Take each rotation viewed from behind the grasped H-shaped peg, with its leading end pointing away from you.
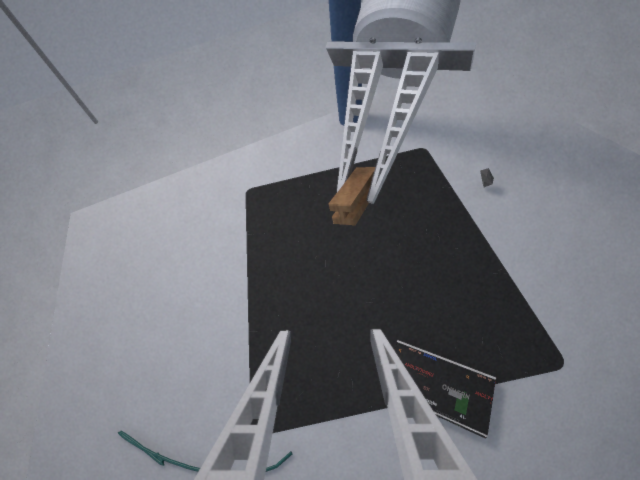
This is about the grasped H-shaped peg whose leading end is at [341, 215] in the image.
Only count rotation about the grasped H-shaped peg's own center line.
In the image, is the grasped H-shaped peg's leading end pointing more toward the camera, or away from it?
toward
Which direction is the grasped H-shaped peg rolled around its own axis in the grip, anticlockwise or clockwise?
clockwise
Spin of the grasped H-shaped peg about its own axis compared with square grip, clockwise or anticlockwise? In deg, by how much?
11° clockwise
